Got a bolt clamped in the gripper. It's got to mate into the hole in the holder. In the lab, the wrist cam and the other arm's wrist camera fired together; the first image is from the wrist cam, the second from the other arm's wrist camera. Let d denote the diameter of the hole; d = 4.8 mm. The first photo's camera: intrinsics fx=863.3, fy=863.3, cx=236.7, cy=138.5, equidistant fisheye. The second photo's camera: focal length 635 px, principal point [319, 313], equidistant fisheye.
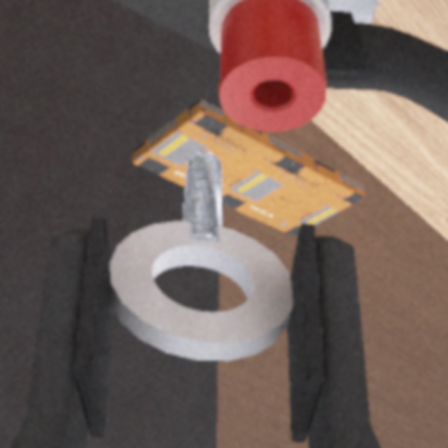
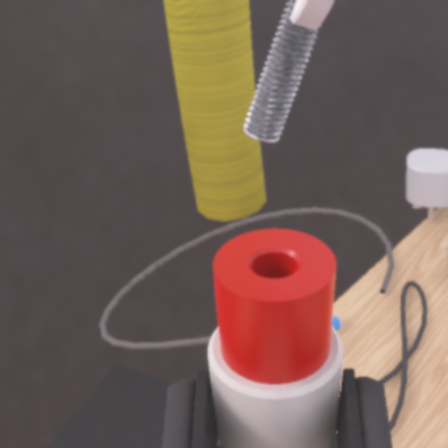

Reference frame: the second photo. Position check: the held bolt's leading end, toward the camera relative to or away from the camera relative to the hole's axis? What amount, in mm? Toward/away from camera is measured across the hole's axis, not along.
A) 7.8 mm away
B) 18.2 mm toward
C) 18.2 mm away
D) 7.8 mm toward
A
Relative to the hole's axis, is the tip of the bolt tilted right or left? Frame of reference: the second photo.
Left
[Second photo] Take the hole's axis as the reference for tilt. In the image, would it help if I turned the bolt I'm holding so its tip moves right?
Yes
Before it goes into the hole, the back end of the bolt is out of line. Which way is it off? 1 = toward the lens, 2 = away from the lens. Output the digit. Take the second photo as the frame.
2
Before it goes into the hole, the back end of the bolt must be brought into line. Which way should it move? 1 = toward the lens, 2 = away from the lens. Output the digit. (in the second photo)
1
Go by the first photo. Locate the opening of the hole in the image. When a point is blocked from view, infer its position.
[273, 96]
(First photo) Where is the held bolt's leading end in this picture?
[204, 166]
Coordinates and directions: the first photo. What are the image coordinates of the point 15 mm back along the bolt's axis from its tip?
[201, 249]
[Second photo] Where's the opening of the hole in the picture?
[274, 262]
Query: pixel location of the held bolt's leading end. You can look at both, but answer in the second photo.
[260, 134]
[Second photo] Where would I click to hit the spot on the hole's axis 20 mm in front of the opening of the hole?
[274, 76]
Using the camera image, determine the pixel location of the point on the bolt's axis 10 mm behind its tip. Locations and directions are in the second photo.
[292, 46]
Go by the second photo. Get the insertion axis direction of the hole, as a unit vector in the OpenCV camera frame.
[-0.04, 0.76, 0.65]
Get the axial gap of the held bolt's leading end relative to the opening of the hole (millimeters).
10.9
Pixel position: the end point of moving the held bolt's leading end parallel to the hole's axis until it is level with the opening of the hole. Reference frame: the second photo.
[262, 222]
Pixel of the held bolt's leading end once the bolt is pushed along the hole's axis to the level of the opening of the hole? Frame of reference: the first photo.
[206, 95]
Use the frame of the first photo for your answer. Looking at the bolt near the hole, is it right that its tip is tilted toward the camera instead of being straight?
No
